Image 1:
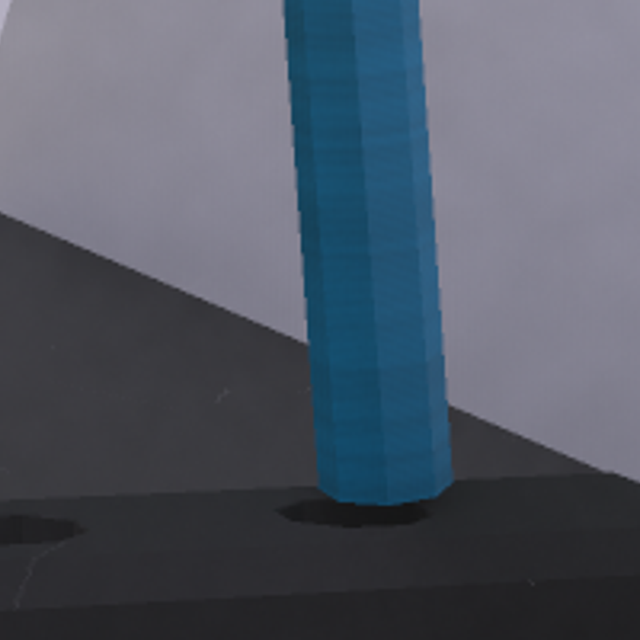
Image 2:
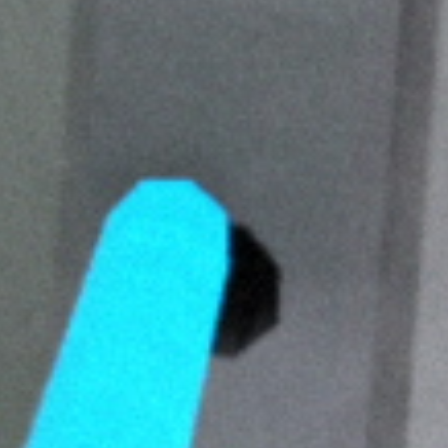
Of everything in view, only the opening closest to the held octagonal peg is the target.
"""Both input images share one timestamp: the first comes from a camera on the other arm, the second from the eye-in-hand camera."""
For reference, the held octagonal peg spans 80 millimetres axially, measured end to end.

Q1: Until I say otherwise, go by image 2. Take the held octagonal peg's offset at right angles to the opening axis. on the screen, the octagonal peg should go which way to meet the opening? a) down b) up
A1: a

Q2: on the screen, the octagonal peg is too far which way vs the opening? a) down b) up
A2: b

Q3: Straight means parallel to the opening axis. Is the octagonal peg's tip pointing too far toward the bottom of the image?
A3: No

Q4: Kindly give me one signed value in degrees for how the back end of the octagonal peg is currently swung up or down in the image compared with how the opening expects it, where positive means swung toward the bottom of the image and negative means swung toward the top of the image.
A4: +6°

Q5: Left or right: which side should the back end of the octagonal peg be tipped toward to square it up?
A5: Left

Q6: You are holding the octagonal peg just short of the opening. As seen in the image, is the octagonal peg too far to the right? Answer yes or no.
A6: No

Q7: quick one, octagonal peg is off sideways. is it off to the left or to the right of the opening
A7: to the left
